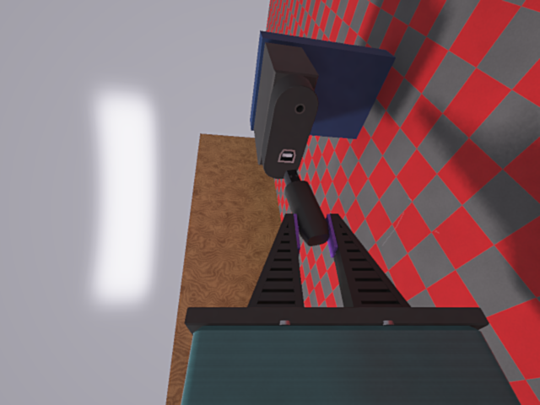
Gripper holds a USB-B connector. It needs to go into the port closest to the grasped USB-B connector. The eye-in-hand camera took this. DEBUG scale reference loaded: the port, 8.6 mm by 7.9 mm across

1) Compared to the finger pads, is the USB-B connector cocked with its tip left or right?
Left
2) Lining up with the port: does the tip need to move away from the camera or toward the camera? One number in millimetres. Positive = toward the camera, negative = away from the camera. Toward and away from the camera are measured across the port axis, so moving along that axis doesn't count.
-0.4
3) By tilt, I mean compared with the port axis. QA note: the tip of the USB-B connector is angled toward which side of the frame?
Left
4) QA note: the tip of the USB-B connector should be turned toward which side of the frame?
Right
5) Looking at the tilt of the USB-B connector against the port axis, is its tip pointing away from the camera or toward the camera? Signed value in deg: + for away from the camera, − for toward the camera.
-3
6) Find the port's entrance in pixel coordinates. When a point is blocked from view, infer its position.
x=287, y=156
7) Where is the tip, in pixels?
x=290, y=174
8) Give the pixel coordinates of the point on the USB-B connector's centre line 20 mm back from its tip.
x=300, y=198
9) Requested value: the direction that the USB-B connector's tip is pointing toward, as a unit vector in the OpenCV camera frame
[-0.21, -0.75, 0.63]
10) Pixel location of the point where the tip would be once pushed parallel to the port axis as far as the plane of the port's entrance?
x=285, y=156
